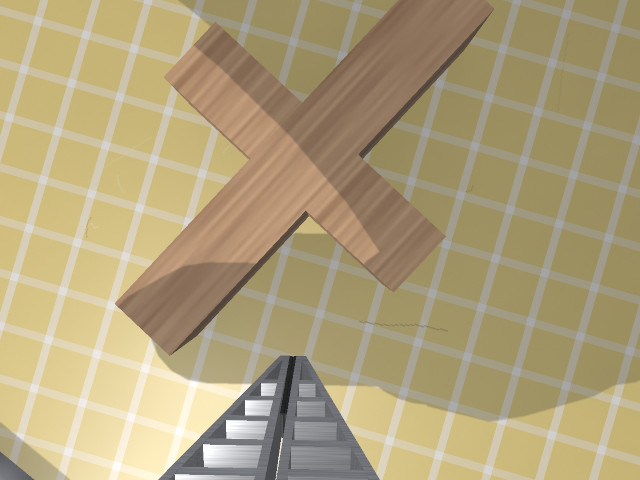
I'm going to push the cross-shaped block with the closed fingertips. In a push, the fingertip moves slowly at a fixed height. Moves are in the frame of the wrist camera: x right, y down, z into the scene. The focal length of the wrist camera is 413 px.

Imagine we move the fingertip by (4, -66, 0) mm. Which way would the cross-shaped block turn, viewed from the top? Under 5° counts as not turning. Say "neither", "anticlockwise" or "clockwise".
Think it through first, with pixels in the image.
The push goes from (293, 365) to (304, 174).
In the image, it goes mostly up.
The center of mass is at (306, 164).
The push's line passes through the center of mass.
Pushing up, through the center of mass, slides it with almost no turn.
Answer: neither
